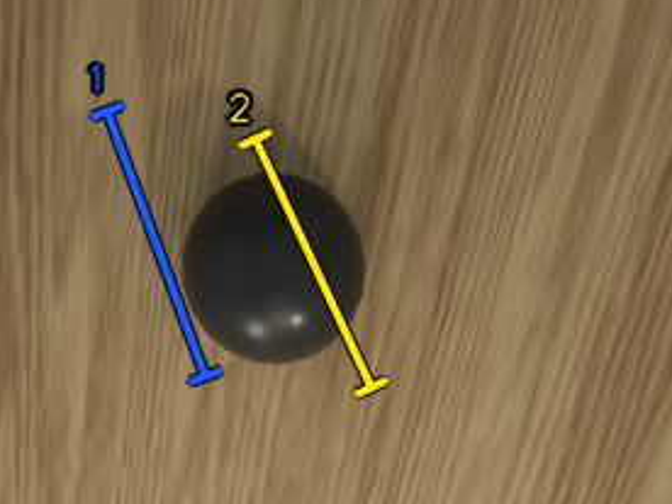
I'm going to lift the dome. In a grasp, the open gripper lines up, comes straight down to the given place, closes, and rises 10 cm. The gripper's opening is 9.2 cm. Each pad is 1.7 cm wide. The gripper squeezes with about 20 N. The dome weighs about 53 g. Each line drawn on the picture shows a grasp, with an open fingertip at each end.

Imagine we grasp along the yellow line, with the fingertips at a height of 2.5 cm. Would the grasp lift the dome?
No
